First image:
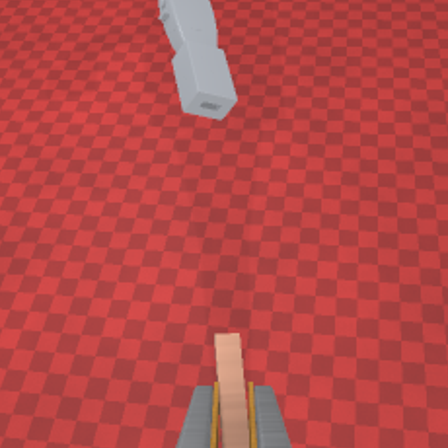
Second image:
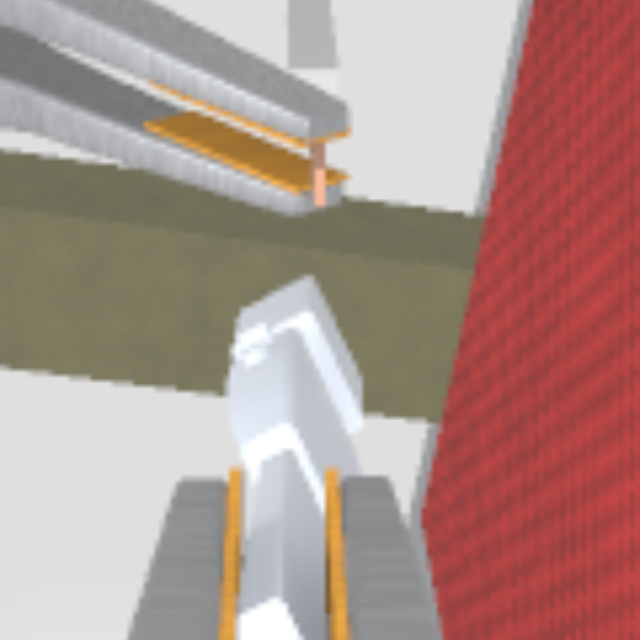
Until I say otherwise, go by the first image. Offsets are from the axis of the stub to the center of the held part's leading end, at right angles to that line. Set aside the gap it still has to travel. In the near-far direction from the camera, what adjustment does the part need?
Move it farther from the camera.
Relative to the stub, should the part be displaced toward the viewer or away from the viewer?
Away from the viewer
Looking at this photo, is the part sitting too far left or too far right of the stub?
It's sitting too far right.
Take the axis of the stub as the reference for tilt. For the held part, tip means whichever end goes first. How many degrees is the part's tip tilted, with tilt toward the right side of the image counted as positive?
7.1°
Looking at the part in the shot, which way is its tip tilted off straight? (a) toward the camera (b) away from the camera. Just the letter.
b
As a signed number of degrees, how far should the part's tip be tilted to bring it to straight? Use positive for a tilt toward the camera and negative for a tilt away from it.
+2.1°
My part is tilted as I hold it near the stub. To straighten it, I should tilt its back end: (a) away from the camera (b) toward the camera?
a
